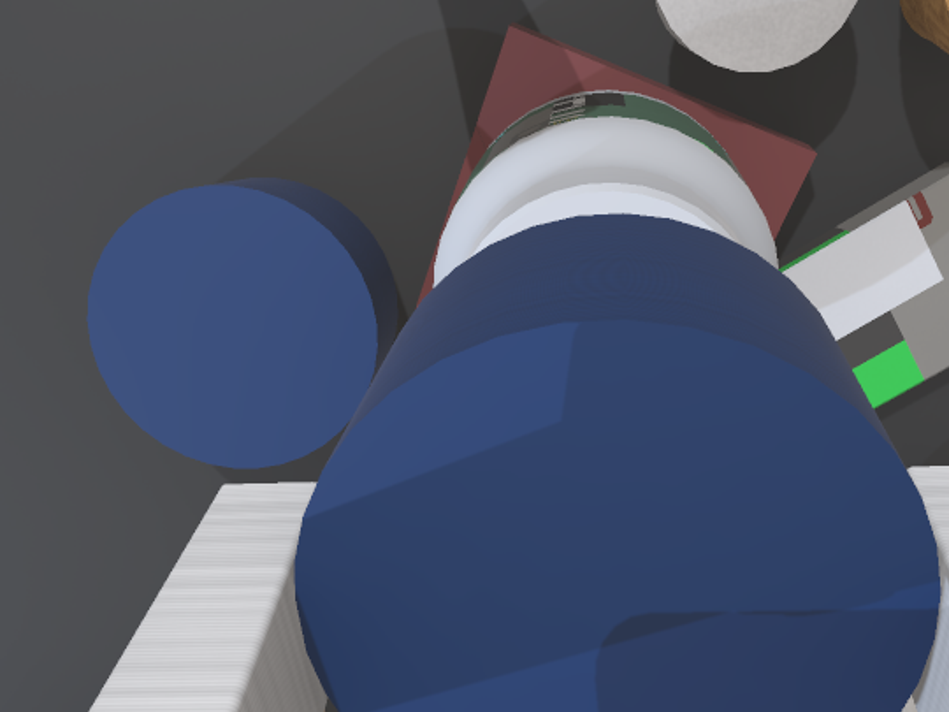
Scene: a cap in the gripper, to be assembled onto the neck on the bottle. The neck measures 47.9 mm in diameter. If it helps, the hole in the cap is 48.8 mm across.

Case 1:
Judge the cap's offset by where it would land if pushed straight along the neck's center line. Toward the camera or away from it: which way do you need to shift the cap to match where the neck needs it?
Away
